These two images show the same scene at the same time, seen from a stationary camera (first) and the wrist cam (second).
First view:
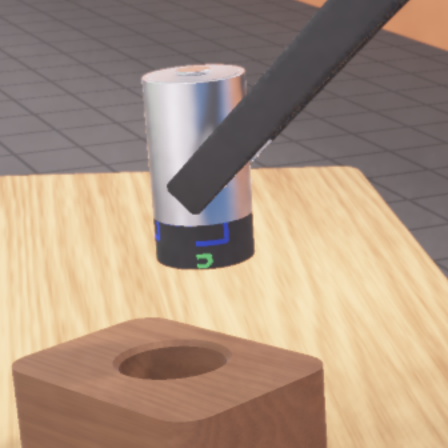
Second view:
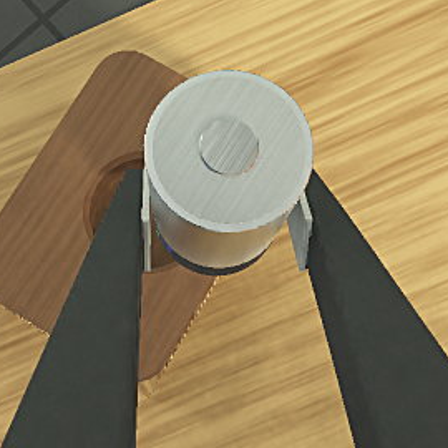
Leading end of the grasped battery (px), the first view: [205, 255]
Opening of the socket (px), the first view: [172, 358]
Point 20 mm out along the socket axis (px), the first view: [167, 300]
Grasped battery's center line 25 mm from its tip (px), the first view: [200, 183]
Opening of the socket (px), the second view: [146, 210]
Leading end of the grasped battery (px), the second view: [215, 215]
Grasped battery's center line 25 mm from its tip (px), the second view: [220, 193]
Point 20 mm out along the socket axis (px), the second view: [144, 194]
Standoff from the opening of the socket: 29.7 mm
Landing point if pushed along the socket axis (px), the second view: [209, 237]
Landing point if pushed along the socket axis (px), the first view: [212, 340]
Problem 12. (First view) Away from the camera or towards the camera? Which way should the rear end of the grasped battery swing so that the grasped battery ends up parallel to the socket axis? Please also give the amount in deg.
1.7 deg away
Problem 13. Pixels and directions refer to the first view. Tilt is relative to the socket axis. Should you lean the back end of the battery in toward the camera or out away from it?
away
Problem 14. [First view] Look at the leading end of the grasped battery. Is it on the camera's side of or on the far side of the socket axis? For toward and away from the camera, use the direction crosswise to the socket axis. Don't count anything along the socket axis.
Far side
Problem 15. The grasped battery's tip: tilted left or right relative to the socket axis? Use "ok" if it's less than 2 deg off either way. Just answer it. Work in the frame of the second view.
ok
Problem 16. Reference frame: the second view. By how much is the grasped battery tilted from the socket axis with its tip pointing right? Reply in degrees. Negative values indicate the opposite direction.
1.5
